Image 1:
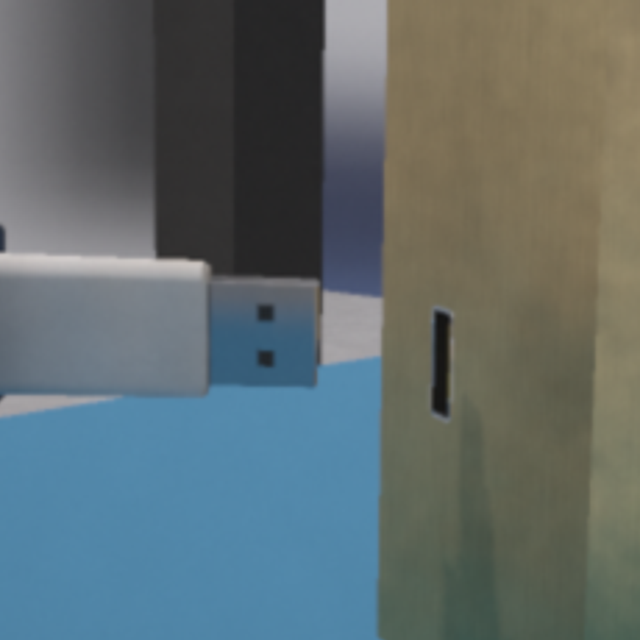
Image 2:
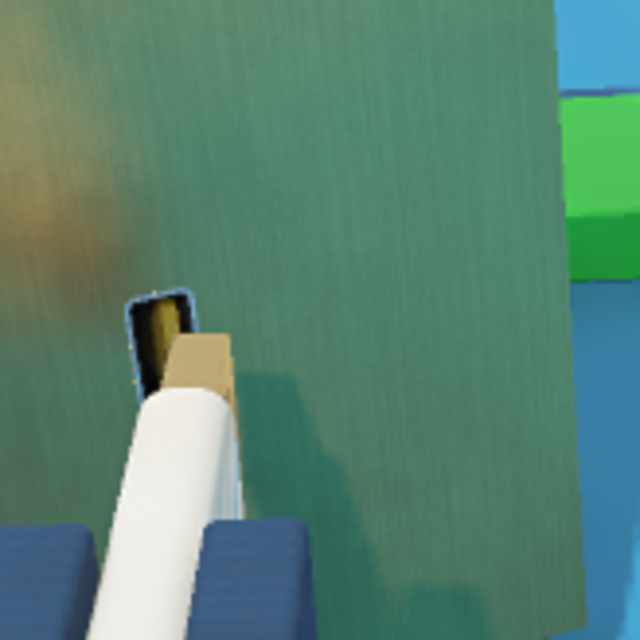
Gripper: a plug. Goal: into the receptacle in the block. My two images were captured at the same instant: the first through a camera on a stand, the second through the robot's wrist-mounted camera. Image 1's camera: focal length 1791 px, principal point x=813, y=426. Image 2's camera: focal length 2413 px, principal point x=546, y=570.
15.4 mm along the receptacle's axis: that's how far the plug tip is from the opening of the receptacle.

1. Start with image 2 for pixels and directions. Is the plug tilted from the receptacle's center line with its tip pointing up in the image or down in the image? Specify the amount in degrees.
1 degree up

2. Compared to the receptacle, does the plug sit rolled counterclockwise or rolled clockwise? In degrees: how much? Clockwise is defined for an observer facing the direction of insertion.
2 degrees clockwise
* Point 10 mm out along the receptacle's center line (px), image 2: x=199, y=413
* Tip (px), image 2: x=207, y=398

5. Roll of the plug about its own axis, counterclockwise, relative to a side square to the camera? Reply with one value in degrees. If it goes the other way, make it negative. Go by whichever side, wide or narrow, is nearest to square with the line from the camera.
+14
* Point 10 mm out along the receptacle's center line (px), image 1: x=362, y=367
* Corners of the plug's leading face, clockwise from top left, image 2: x=172, y=333, x=229, y=331, x=241, y=461, x=186, y=463
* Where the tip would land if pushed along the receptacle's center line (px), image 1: x=441, y=330
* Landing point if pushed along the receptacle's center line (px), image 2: x=158, y=321
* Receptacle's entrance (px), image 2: x=168, y=363
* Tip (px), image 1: x=318, y=333

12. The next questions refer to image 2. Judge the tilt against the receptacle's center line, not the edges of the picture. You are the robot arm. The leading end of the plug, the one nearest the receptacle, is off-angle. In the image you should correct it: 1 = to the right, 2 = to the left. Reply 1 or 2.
2

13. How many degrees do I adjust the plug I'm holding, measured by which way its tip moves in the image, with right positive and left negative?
-21°
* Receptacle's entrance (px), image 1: x=441, y=363
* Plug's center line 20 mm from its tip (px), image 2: x=183, y=527

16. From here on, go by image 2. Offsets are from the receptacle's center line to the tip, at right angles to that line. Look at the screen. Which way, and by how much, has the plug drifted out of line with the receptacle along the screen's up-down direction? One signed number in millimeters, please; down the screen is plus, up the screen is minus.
-4.1 mm

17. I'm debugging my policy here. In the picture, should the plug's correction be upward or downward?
Downward
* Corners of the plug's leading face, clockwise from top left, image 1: x=319, y=279, x=317, y=380, x=317, y=388, x=318, y=285

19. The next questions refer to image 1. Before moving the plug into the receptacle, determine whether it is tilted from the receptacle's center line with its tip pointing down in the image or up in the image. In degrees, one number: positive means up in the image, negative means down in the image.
-4

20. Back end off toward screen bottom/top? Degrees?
Toward screen top, 4°
